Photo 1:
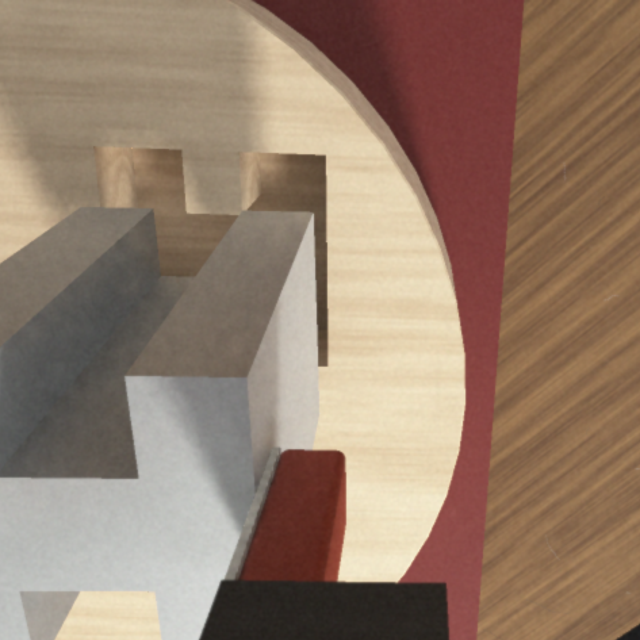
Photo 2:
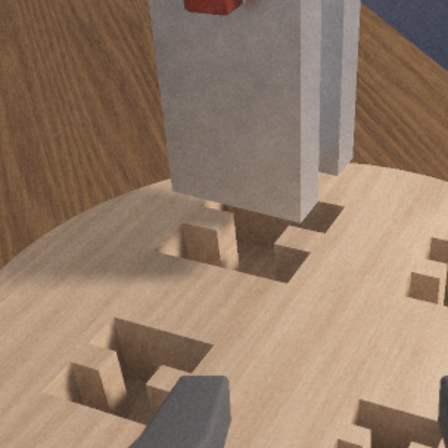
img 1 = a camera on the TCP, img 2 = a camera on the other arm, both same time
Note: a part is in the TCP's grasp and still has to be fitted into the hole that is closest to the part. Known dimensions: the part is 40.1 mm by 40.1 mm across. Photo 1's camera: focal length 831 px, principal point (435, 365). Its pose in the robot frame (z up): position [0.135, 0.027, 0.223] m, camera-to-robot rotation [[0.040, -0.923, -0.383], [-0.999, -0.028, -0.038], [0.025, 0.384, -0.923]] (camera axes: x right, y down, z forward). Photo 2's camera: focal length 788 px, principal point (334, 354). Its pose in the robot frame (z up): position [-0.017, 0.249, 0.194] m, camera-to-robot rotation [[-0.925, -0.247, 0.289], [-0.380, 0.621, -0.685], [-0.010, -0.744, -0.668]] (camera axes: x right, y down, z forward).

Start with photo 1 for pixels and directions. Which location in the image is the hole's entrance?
(217, 262)
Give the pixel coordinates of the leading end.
(207, 316)
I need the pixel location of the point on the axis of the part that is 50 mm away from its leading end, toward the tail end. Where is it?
(124, 457)
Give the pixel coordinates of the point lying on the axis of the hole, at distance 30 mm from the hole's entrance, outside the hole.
(178, 310)
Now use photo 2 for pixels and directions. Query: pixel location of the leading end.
(265, 173)
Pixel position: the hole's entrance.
(253, 228)
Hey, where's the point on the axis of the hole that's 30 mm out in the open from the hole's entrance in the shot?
(244, 139)
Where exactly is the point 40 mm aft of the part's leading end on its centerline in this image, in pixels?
(261, 37)
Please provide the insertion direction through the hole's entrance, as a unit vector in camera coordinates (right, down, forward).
[0.01, 0.74, 0.67]
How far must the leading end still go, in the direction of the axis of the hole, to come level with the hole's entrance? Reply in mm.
19 mm
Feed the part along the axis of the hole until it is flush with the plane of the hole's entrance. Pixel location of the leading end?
(270, 228)
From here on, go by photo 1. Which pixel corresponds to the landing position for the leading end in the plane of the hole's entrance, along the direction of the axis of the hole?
(228, 286)
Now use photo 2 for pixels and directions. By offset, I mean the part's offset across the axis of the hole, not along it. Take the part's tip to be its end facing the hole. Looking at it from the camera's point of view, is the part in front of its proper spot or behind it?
front
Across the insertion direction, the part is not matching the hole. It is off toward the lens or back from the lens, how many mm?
Toward the lens, 1 mm.
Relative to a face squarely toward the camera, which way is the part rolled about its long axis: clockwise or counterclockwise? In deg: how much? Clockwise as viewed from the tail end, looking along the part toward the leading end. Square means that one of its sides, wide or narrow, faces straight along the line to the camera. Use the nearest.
clockwise, 26 degrees
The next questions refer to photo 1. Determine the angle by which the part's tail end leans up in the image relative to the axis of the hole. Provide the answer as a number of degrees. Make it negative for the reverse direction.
-2
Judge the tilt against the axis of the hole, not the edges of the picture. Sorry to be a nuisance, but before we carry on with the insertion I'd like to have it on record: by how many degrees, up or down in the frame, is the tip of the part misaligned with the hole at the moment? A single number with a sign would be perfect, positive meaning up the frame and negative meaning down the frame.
+2°
